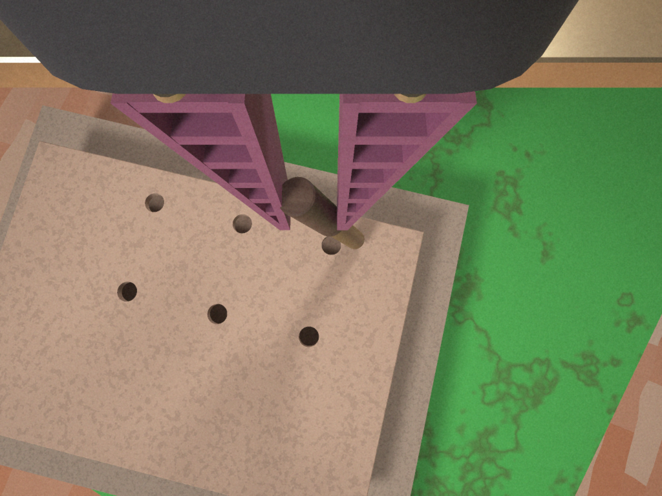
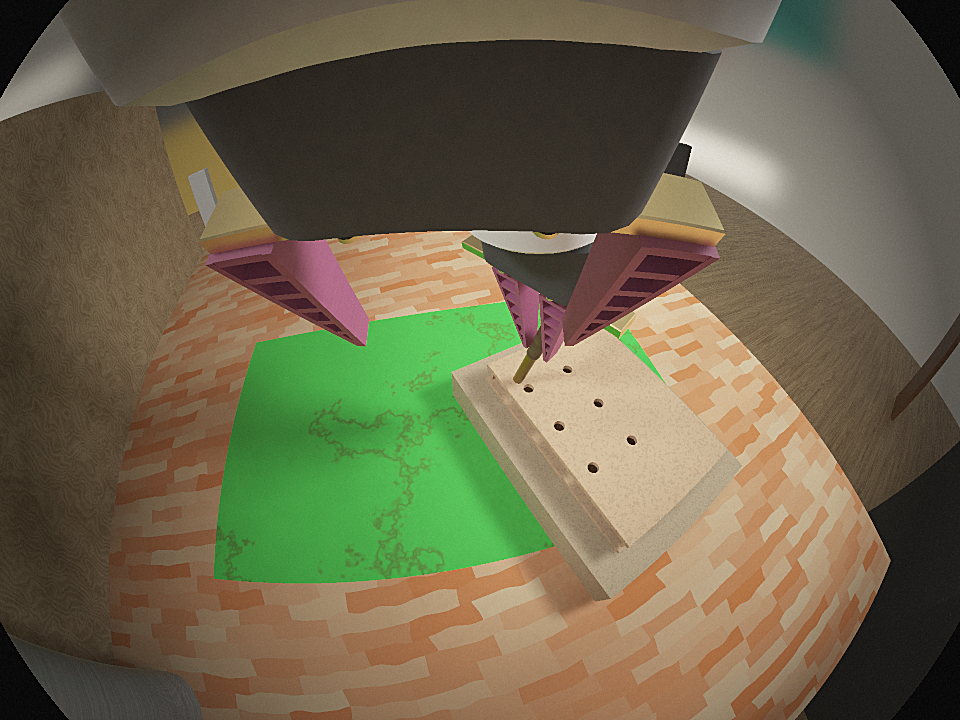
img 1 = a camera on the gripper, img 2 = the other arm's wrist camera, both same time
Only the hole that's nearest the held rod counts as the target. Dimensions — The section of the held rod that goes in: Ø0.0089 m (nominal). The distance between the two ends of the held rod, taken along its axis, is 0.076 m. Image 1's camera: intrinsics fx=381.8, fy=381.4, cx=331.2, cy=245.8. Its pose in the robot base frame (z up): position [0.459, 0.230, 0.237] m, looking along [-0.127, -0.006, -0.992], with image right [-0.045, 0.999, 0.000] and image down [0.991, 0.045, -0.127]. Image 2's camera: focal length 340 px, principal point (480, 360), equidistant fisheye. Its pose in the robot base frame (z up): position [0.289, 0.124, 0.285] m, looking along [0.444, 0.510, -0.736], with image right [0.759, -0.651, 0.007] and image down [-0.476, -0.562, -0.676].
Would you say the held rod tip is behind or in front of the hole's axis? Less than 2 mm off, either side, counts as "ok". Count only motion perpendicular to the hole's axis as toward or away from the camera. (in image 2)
behind
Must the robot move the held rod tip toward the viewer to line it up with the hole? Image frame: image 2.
yes
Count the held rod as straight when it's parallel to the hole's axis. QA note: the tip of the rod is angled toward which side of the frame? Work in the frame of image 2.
Left
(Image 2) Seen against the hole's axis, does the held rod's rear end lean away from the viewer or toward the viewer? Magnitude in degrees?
10° toward
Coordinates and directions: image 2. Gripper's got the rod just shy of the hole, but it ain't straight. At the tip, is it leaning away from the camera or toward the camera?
Away
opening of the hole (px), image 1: (331, 245)
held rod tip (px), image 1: (355, 239)
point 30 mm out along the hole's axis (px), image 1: (331, 235)
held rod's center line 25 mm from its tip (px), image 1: (341, 229)
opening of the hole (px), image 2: (528, 388)
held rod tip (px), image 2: (518, 379)
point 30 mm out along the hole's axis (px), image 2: (532, 364)
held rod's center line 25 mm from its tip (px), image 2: (526, 364)
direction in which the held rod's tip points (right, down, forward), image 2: [-0.18, 0.50, 0.85]
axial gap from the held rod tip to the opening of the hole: 4.4 mm
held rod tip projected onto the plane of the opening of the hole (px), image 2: (517, 382)
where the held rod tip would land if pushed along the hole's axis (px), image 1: (354, 241)
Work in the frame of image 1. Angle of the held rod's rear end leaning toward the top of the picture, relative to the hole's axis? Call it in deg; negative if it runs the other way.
1
